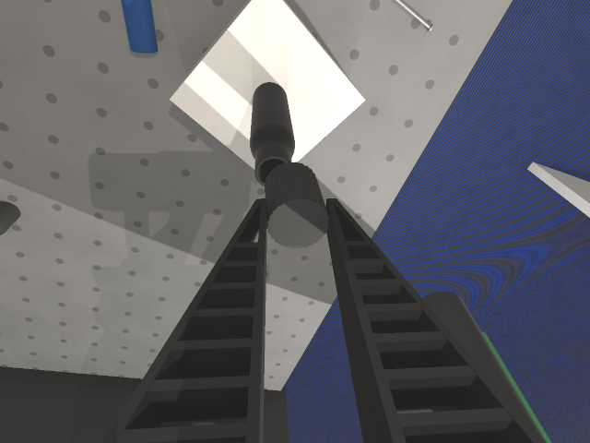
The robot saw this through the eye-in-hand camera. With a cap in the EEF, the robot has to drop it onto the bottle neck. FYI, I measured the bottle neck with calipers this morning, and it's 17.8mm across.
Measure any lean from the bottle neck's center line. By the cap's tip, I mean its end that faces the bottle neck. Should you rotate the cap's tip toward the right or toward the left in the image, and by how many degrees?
Toward the right, 2°
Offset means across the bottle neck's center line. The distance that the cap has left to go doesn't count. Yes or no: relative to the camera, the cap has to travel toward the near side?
No
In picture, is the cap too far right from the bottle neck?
Yes
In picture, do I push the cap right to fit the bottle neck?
No
